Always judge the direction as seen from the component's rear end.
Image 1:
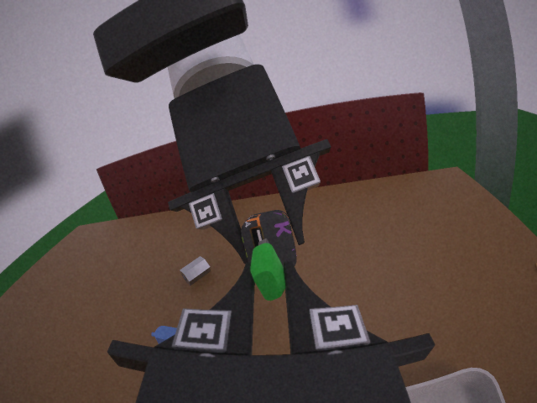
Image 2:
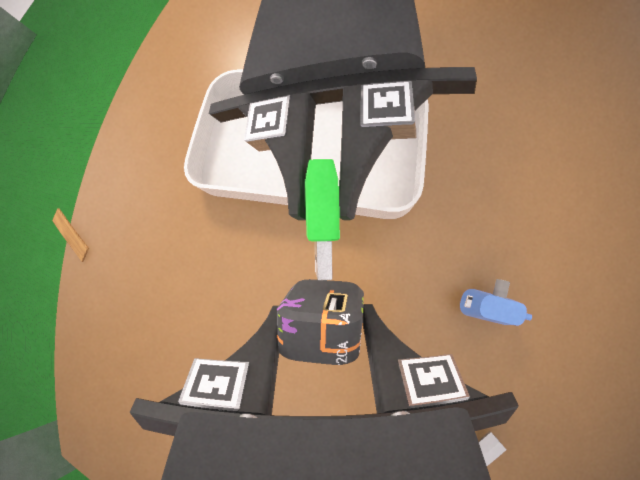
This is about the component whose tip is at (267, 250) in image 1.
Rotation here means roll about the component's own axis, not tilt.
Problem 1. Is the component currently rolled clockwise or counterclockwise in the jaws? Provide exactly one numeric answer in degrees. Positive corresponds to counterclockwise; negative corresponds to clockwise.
25
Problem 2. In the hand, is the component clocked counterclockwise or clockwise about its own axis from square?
counterclockwise
